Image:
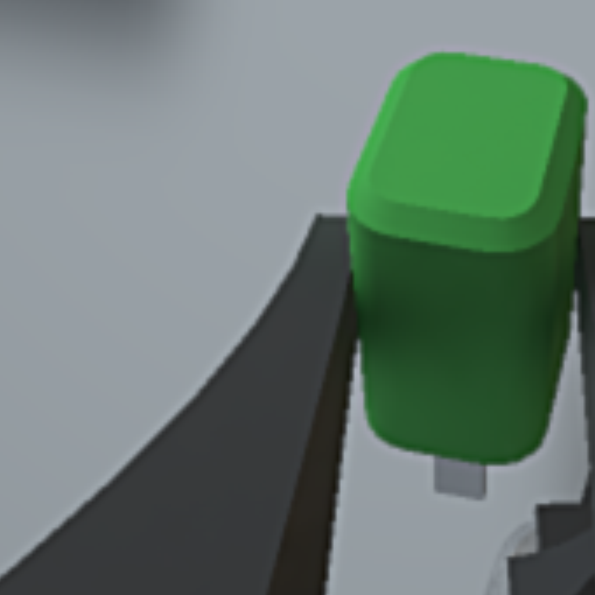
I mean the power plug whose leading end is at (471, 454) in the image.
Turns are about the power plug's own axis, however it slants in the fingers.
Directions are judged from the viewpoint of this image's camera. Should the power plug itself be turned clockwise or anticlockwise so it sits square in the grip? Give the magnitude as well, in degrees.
anticlockwise, 12 degrees
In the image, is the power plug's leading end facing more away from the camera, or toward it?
away
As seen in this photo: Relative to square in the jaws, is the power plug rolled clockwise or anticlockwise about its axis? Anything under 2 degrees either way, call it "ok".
clockwise
